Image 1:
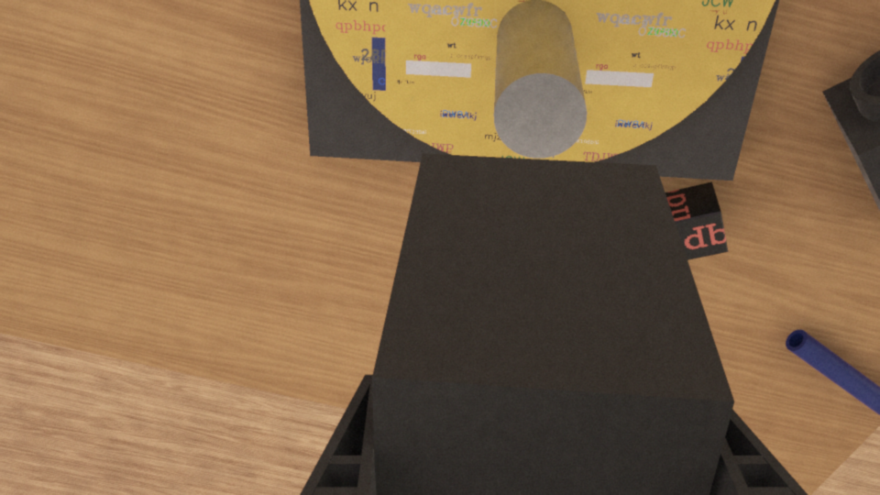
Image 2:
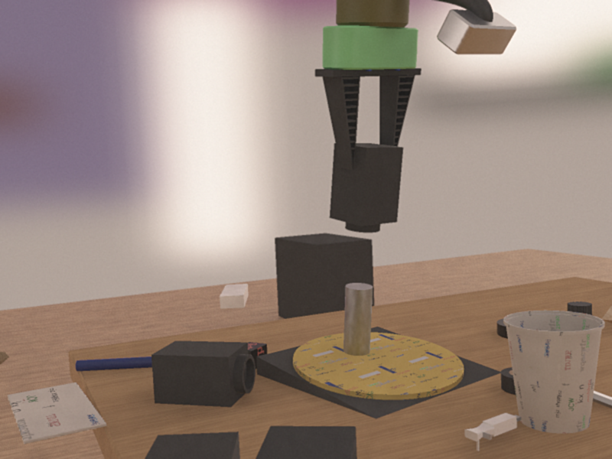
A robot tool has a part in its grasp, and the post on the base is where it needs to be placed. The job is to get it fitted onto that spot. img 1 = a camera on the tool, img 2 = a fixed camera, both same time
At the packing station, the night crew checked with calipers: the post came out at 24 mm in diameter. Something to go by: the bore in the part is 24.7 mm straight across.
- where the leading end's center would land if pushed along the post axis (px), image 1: [525, 124]
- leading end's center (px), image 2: [362, 229]
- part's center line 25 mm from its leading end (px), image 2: [364, 201]
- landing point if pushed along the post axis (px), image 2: [360, 285]
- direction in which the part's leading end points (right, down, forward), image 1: [0.08, -0.52, 0.85]
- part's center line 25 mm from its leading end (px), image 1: [531, 296]

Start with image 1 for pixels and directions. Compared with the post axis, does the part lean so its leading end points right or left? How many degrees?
0 deg

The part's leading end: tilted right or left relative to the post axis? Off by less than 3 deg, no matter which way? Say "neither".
neither

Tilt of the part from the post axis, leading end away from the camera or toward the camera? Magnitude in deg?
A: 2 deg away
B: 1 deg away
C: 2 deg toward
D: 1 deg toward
A

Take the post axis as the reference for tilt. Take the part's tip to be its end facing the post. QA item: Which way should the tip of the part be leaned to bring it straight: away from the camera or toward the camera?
The tip should be leaned 2° toward the camera.
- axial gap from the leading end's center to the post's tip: 50.7 mm
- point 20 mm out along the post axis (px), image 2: [360, 264]
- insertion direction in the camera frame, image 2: [-0.02, 0.98, 0.18]
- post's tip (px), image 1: [540, 117]
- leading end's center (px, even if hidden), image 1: [529, 228]

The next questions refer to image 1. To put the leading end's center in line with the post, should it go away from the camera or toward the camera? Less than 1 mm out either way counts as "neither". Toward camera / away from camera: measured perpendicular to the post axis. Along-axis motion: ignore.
toward

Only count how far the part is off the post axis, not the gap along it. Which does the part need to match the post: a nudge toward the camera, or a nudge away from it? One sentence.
It needs a nudge toward the camera.
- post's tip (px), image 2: [359, 286]

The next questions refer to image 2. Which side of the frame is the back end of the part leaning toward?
Right

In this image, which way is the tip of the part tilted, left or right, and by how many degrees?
Left, 2 degrees
